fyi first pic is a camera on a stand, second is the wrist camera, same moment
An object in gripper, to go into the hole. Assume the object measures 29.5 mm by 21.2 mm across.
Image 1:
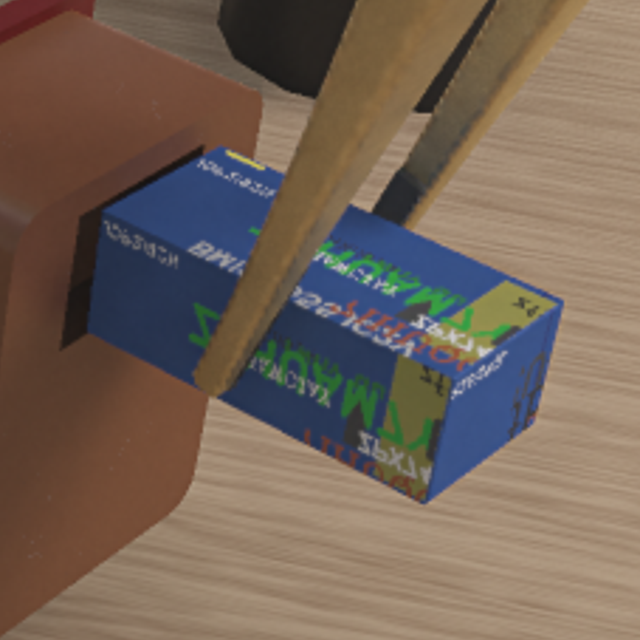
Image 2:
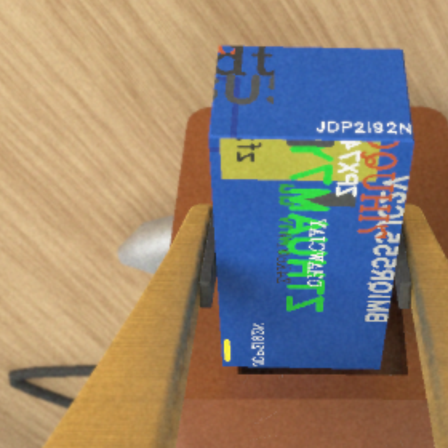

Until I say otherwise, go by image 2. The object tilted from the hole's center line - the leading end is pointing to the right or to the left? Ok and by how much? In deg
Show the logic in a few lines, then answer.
Leading end at (301, 321)
50 mm back along its center line: (309, 138)
If it were straight, that would be at (300, 134)
The difference has a component of 8.7 px to the right
At about 6.27 px/mm, that's 8.7 / 6.27 = 1.4 mm
Its tail end leans asin(1.4 / 50) = 2° that way, so its leading end points to the left
=> left, 2°

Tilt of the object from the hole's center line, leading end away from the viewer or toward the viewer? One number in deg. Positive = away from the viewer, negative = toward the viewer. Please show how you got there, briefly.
If it were straight, the object would be seen about 36° from end-on
It's seen about 35° from end-on
Its tail end leans 36 - 35 = 1° toward the viewer, so its leading end points away from the viewer
=> 1

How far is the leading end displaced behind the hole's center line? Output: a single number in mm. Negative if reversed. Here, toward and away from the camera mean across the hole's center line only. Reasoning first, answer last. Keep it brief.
Image 2: leading end at (301, 321), hole at (321, 322)
Image 1: leading end at (152, 237), hole at (132, 246)
Let g be the gap along the axis, d the offset away from image 2's camera, and s the offset to the right in image 2
s ≈ -4.0 mm
In image 2 it looks 0.1 mm out along the axis: 0.59 g + 0.81 d + 0.01 s = 0.1
In image 1 it looks 2.1 mm out along the axis: 0.9 g + 0.25 d - 0.37 s = 2.1
Solving: g = 0.8 mm, d = -0.4 mm
=> -0.4

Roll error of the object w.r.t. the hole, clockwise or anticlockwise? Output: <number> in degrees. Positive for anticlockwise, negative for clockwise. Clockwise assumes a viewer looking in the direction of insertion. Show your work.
Across its leading end, its midline runs from (226, 320) to (376, 322)
Matched to the hole, that would run from (226, 320) to (376, 322)
So it's rolled about 0°
=> 0

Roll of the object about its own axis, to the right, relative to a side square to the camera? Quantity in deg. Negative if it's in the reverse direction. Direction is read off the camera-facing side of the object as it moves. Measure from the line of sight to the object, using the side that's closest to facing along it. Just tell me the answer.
2
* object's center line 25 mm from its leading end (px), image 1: (288, 302)
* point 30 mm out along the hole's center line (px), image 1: (298, 327)
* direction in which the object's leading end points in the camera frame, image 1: [-0.73, -0.42, 0.55]
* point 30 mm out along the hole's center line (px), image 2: (324, 219)
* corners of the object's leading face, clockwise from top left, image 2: (229, 276), (373, 279), (379, 370), (222, 367)
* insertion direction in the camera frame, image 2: [0.01, 0.74, 0.67]
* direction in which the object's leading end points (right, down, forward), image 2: [-0.02, 0.72, 0.69]
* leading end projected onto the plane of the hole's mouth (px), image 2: (301, 323)
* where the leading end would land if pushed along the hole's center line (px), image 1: (148, 235)

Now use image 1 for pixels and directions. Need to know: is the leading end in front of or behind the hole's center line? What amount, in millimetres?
behind, 3.1 mm

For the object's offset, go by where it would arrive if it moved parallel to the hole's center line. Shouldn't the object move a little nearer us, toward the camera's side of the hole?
Yes
